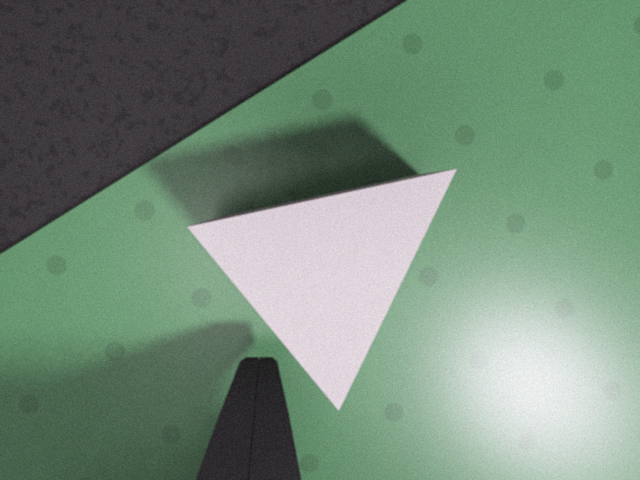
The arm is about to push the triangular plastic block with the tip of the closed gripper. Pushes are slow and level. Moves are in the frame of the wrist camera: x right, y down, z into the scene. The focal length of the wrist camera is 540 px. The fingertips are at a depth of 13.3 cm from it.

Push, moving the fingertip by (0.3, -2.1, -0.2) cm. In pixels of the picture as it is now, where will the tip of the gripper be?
(270, 275)

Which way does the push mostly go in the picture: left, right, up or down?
up

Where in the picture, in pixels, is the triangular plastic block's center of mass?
(324, 259)

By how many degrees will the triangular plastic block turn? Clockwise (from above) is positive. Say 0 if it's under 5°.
13
